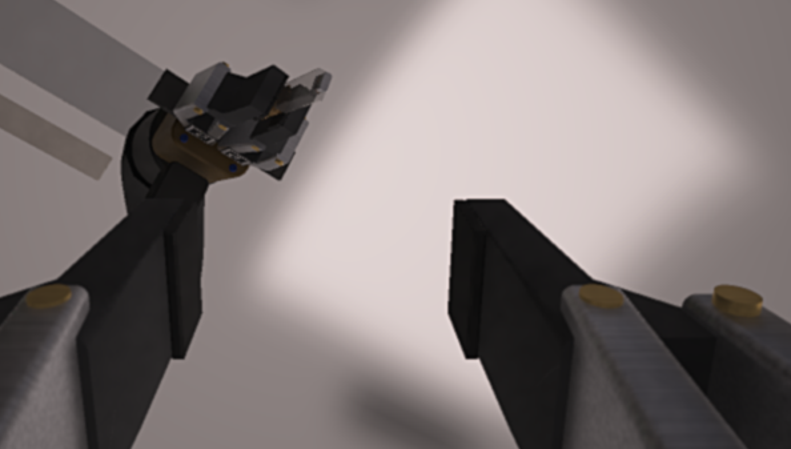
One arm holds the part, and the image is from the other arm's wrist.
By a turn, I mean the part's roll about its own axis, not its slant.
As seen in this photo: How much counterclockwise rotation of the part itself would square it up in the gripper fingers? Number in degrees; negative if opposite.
-8
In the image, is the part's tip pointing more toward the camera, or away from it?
Toward
